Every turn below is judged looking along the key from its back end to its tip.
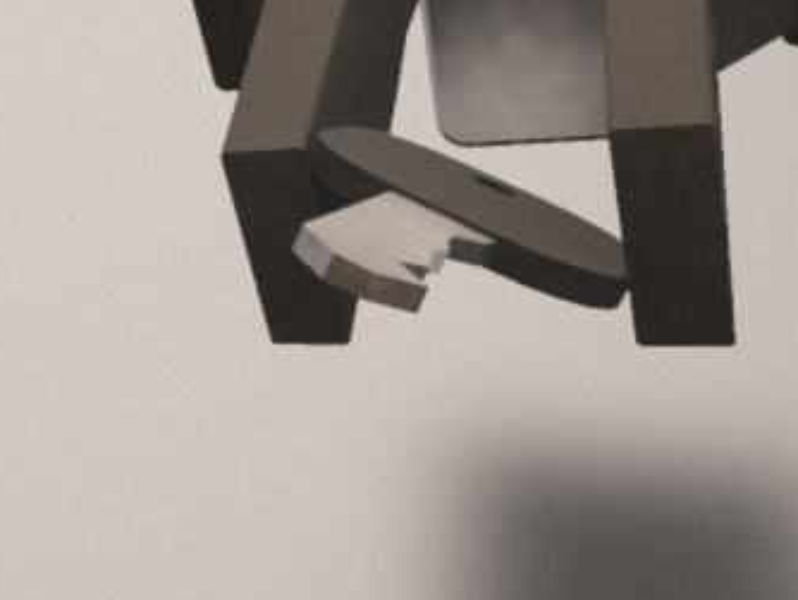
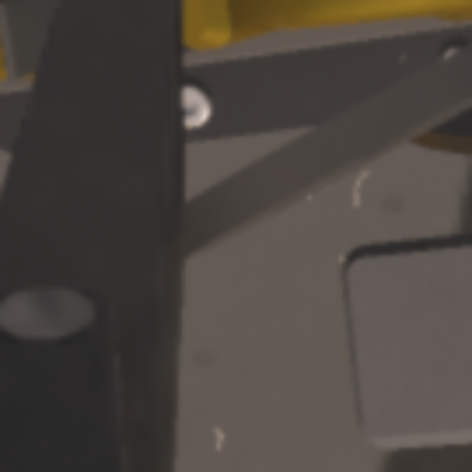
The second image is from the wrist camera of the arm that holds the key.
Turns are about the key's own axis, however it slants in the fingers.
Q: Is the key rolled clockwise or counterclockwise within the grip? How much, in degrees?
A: counterclockwise, 28°
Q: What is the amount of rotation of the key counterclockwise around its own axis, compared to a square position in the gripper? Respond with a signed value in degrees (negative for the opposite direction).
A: +28
